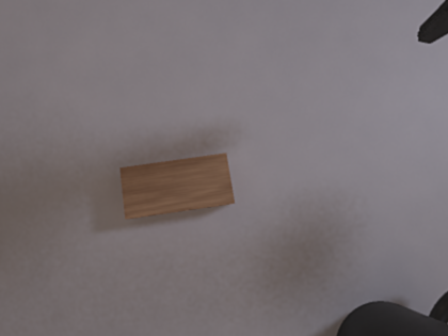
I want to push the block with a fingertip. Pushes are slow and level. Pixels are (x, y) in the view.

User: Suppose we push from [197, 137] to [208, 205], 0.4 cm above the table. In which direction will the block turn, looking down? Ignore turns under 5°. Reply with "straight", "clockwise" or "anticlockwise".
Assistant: clockwise
